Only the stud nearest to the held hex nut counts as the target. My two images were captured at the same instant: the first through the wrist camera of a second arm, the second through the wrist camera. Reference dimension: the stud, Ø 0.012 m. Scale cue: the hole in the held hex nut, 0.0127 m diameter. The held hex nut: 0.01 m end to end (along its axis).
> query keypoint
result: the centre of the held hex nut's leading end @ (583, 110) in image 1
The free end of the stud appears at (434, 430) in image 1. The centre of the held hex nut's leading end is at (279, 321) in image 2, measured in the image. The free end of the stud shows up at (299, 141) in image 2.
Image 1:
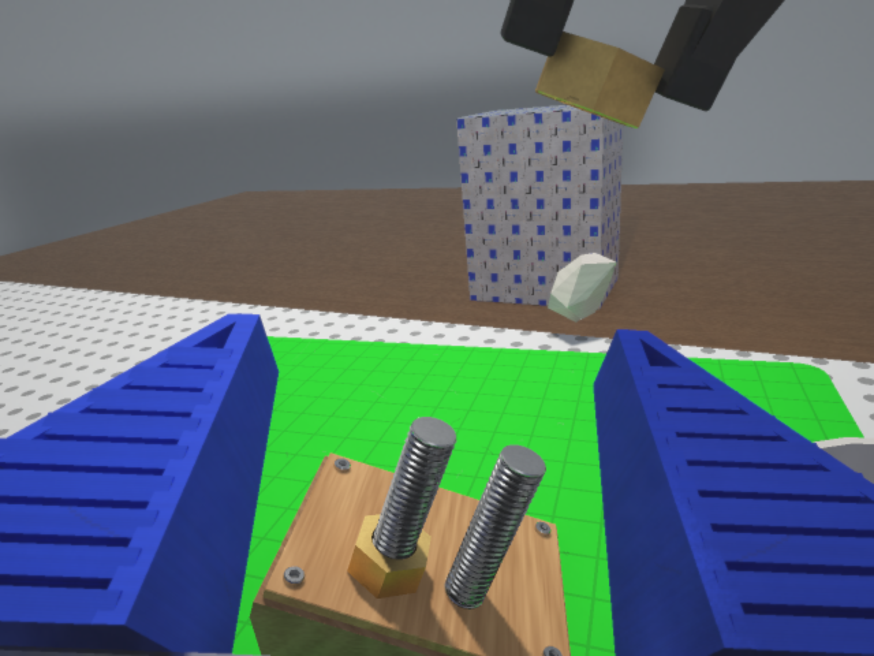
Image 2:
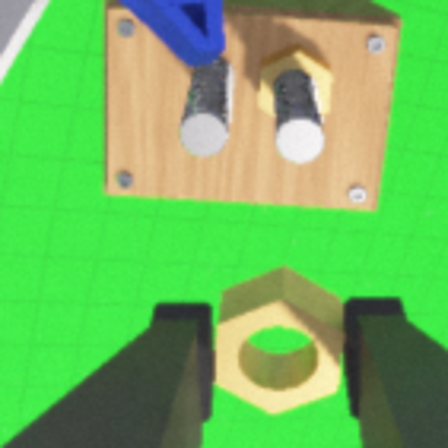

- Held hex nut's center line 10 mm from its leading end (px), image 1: (607, 53)
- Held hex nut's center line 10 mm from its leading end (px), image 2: (278, 358)
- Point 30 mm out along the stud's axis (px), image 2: (305, 195)
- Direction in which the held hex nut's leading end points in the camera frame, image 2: [0.02, -0.52, 0.85]
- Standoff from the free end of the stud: 7.7 cm
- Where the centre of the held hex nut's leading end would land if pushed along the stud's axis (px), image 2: (274, 142)
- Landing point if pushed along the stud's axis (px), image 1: (458, 435)

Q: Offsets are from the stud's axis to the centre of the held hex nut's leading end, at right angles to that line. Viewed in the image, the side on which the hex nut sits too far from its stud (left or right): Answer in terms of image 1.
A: Right

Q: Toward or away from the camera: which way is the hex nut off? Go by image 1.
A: Away from the camera

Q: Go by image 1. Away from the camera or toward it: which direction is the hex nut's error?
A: Away from the camera.

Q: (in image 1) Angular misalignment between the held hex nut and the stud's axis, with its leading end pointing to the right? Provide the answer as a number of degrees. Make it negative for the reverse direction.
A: -1

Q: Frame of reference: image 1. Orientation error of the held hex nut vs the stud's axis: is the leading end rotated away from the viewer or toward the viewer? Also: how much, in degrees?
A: Toward, 1°
